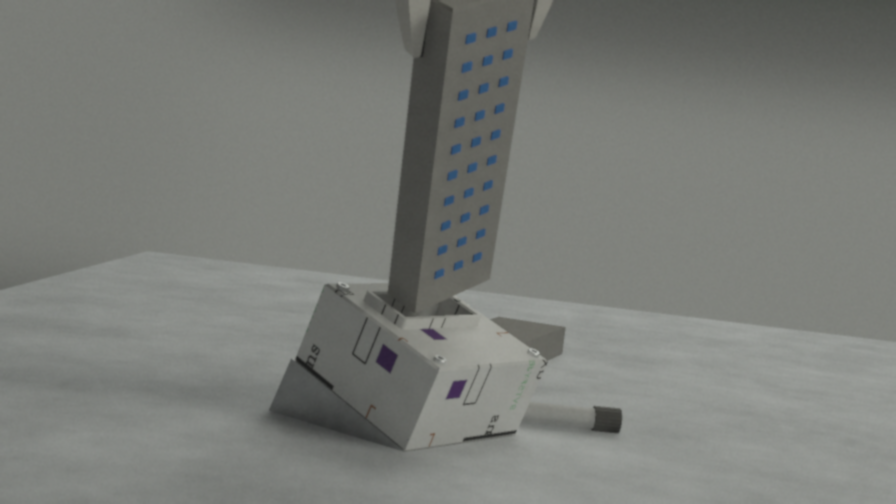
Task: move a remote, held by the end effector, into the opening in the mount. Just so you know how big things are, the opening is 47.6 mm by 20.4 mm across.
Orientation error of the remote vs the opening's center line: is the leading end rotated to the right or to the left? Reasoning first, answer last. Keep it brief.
Leading end at (439, 288)
50 mm back along its center line: (452, 189)
If it were straight, that would be at (482, 184)
The difference has a component of 25.7 px to the left
At about 2.38 px/mm, that's 25.7 / 2.38 = 10.8 mm
Its back end leans asin(10.8 / 50) = 12° that way, so its leading end points to the right
Answer: right
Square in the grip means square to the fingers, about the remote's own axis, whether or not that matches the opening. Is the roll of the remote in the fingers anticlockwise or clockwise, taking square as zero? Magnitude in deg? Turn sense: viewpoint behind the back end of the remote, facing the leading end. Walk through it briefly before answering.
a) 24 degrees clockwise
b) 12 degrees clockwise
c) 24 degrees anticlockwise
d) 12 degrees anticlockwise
Across its leading end, its midline runs from (426, 279) to (451, 296)
Square in the fingers, that would run from (429, 278) to (448, 297)
So it's rolled about 12° anticlockwise
Answer: d
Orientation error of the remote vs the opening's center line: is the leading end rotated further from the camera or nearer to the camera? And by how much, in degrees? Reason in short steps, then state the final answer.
If it were straight, the remote would be seen about 72° from end-on
It's seen about 56° from end-on
Its back end leans 72 - 56 = 16° nearer to the camera, so its leading end points further from the camera
Answer: 16 degrees further
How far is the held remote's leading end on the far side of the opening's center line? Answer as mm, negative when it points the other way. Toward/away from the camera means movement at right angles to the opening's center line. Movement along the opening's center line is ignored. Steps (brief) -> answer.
Leading end at (439, 288), opening at (425, 303)
Gap along the axis ≈ 8.5 mm
Pushed straight in, it lands at (432, 305)
Its miss has a component of 0.8 px further from the camera
Scale that way ≈ 0.74 px/mm
Offset = 0.8 / 0.74 = 1.1 mm
Answer: 1.1
